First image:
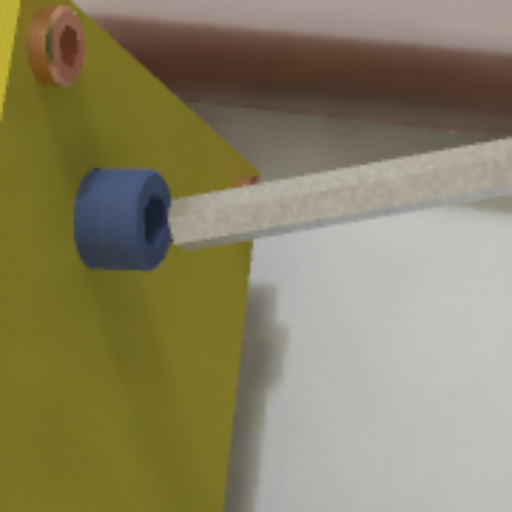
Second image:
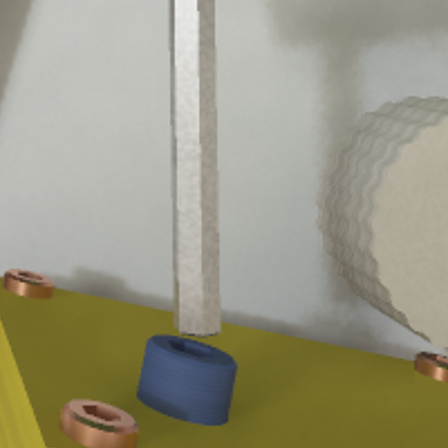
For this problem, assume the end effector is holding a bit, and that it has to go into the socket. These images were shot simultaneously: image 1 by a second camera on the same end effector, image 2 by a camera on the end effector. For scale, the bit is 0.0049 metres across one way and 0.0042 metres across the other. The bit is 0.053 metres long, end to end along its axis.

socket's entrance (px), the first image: (155, 220)
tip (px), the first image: (174, 226)
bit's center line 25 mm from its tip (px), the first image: (444, 178)
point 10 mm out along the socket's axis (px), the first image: (259, 223)
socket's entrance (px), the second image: (192, 349)
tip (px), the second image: (197, 331)
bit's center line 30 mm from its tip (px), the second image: (192, 40)
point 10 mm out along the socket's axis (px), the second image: (210, 252)
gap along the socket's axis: 1.7 mm
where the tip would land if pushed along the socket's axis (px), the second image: (194, 348)
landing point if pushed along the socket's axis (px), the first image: (157, 225)

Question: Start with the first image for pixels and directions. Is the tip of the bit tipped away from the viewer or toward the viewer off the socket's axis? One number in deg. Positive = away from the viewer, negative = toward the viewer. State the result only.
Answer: -3

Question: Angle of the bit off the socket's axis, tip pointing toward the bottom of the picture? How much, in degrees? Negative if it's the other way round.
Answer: 11

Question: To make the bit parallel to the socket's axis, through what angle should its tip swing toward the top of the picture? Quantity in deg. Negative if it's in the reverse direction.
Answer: 11

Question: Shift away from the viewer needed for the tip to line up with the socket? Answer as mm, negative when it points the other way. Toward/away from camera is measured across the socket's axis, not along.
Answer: -0.5
